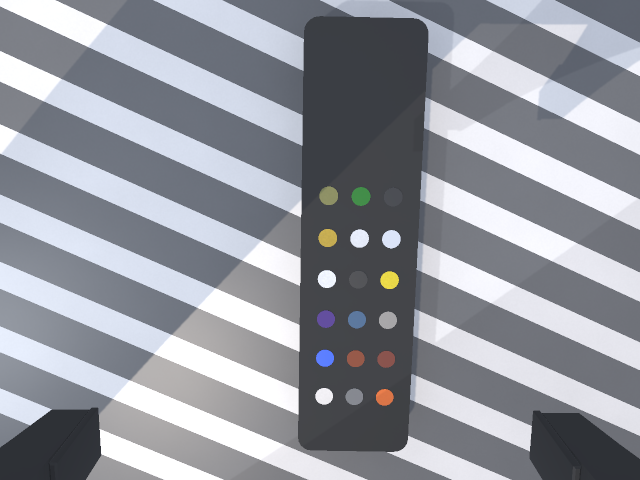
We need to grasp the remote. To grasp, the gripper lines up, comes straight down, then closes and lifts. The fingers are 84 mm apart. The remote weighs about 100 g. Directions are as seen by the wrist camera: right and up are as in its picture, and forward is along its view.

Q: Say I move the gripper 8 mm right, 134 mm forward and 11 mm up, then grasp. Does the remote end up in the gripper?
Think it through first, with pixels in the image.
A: Open fingertips: [233, 305] and [441, 306]
Their height above the table: 6 mm
Way in: clear.
The fingers overlap it by 12 mm from their tips.
Width at the pads: 44 mm
Once gripped, the pads press on it head-on.
Weight: about 100 g
Center of mass: [357, 244], 27 mm horizontally from the middle of where it's gripped
The pads can hold that.
Answer: Yes.

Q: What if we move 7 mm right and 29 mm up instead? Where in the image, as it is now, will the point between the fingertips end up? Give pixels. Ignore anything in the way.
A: [351, 282]

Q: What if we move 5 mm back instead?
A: [315, 439]

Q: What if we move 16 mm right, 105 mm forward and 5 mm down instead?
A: [361, 357]

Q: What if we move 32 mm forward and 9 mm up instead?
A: [316, 357]

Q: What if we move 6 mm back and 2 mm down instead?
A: [315, 452]

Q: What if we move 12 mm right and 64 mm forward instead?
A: [358, 367]
